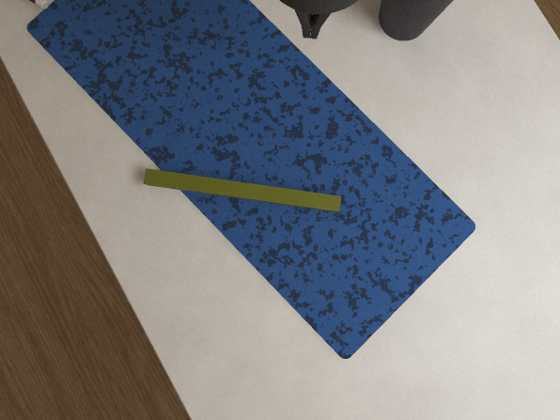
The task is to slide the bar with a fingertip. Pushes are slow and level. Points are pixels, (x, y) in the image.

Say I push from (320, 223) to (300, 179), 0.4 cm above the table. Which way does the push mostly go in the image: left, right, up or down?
up

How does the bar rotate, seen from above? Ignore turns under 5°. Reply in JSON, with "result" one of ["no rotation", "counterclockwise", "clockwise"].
{"result": "counterclockwise"}
